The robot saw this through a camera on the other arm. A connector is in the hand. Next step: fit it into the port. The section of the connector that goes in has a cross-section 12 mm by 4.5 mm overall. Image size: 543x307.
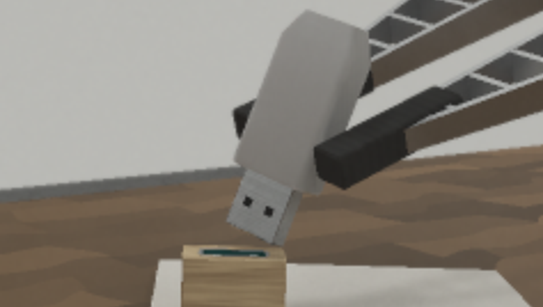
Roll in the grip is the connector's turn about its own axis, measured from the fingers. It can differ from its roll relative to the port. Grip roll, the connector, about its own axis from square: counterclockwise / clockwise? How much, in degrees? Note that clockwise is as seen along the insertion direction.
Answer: Counterclockwise, 18 degrees

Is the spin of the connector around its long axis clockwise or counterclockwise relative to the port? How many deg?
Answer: Clockwise, 36 degrees

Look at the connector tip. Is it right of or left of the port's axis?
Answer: Right

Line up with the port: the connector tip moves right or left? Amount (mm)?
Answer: Left, 3.9 mm

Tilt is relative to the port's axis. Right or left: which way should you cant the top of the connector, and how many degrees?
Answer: Left, 20 degrees

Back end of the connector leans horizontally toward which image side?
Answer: Right

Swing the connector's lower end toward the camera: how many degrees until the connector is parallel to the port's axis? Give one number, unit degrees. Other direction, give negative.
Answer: -3

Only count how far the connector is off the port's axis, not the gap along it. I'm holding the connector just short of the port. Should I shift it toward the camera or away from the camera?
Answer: I should shift it toward the camera.

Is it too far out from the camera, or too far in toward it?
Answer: Too far out from the camera, 4.6 mm.

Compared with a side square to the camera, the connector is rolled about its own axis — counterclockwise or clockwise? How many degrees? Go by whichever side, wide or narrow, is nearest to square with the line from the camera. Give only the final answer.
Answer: Clockwise, 30 degrees
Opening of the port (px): (233,253)
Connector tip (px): (253,234)
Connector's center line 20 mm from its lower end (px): (290,141)
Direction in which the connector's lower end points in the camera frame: [-0.36, 0.93, 0.07]
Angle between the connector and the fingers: 52 degrees
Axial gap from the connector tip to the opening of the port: 3.0 mm
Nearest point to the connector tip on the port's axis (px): (234,238)
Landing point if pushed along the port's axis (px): (253,248)
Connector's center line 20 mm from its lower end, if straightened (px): (256,135)
